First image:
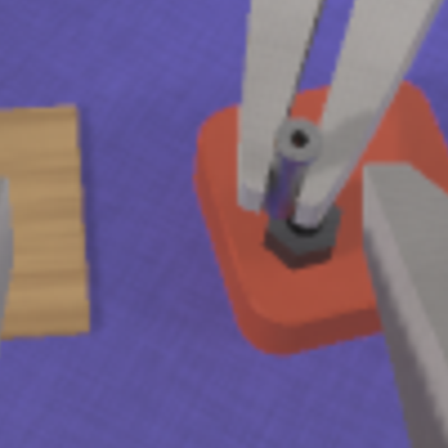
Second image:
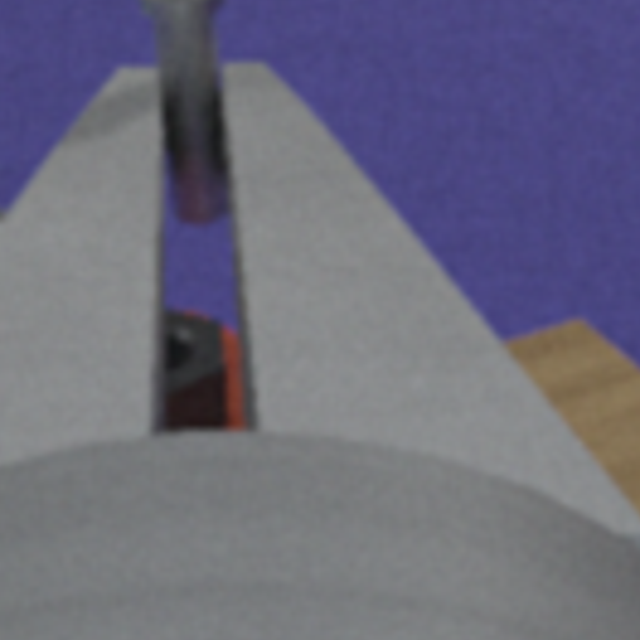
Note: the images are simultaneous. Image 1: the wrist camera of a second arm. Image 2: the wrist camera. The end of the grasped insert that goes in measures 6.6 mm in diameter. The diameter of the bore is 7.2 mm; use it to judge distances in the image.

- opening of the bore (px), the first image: (304, 219)
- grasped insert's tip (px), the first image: (279, 204)
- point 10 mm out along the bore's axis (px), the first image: (310, 196)
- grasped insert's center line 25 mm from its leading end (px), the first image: (298, 142)
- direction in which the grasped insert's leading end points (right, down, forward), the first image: [-0.09, 0.50, 0.86]
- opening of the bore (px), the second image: (158, 348)
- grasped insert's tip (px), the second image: (201, 209)
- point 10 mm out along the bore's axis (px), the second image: (153, 270)
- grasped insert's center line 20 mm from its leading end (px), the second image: (186, 42)
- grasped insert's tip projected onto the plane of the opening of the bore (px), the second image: (207, 314)
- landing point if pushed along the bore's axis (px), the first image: (272, 235)
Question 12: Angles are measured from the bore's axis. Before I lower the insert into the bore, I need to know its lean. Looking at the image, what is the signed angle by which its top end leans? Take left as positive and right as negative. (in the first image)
-2°
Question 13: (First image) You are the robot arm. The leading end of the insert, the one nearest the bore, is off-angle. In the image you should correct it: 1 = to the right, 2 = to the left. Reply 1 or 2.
1
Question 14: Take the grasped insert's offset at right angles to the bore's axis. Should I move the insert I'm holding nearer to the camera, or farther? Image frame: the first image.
I should move it farther.
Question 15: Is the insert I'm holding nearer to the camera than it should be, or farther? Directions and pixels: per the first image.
It's nearer than it should be.
